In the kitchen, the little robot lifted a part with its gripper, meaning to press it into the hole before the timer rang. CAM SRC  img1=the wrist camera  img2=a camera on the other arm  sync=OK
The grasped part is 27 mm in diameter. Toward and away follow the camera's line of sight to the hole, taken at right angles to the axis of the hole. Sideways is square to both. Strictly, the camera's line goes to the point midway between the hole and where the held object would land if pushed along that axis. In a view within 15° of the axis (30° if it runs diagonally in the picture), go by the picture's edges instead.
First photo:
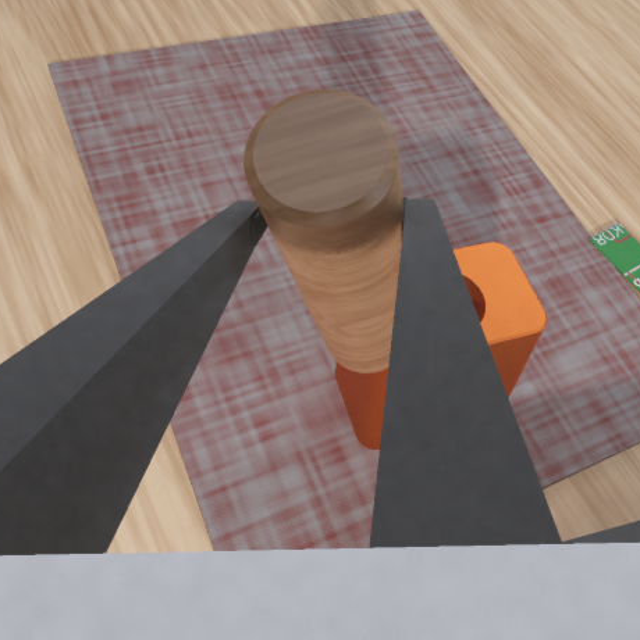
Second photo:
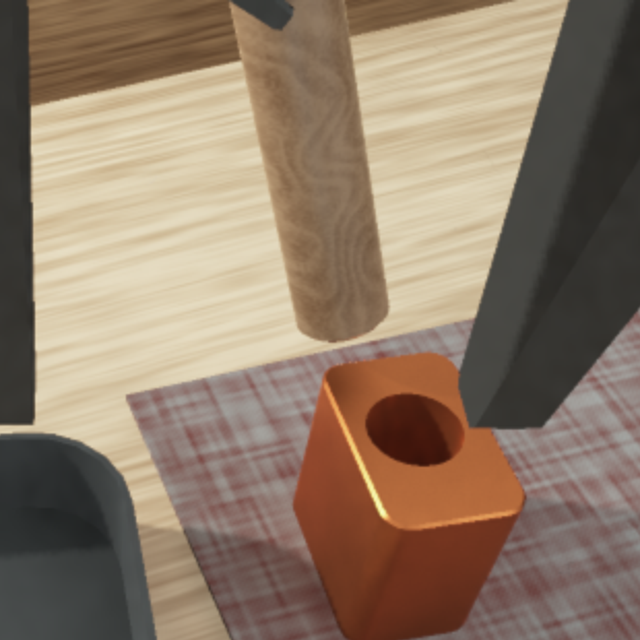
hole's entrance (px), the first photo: (446, 301)
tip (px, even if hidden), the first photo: (368, 331)
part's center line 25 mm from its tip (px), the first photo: (362, 308)
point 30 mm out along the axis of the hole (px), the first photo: (464, 247)
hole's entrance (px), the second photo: (414, 428)
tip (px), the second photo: (343, 320)
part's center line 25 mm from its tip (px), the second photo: (330, 245)
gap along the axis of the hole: 12.9 mm
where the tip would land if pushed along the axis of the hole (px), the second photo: (335, 351)
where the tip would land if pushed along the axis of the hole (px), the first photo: (363, 353)

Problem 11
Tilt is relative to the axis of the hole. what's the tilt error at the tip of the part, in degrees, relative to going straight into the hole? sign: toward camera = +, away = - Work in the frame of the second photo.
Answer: +6.8°

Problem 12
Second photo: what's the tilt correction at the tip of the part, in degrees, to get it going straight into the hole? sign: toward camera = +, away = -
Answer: -6.8°

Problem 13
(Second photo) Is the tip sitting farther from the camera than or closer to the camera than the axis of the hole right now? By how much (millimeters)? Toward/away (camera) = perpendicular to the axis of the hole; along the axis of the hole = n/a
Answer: 23.1 mm farther

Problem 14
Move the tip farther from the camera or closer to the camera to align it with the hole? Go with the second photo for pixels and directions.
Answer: closer
